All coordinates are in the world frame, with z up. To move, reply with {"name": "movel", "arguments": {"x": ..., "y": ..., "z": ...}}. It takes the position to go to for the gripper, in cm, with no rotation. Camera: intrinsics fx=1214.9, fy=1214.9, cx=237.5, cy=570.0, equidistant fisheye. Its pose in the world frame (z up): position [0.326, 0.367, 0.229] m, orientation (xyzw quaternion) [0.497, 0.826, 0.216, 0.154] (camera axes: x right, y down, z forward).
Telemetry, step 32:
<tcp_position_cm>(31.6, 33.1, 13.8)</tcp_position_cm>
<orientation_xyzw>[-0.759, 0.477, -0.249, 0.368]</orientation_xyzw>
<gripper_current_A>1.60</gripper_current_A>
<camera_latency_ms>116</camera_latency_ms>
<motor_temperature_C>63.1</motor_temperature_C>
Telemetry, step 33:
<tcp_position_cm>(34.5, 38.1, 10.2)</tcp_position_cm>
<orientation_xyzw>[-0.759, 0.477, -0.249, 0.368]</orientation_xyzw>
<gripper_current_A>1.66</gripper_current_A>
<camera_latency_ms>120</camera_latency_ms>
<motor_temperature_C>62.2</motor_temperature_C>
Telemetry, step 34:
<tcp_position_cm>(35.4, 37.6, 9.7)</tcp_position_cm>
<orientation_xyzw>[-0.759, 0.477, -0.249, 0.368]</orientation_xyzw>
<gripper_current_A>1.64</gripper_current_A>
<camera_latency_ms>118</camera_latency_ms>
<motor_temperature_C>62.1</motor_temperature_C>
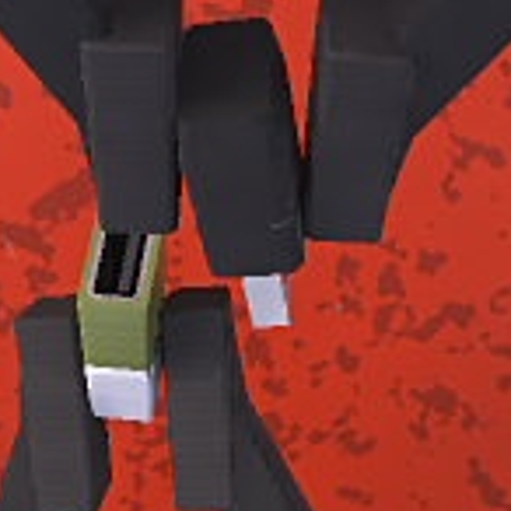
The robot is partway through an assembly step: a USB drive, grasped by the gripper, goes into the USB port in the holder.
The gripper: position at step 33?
(34.5, 38.1, 10.2)
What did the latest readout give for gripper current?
1.64 A
